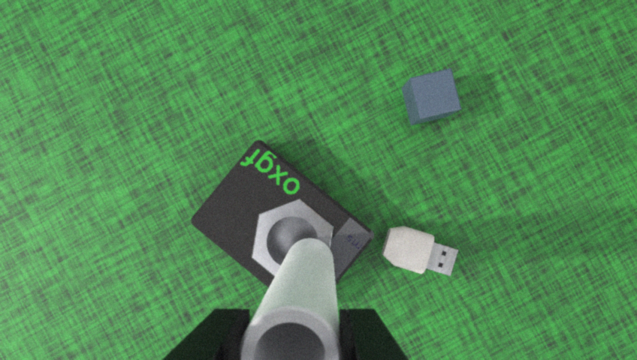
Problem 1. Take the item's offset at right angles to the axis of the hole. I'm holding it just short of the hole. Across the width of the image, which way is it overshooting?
To the right.
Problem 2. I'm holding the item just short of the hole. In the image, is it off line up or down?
down
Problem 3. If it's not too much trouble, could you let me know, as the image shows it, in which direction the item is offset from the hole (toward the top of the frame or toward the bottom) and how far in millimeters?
Toward the bottom of the frame, 8 mm
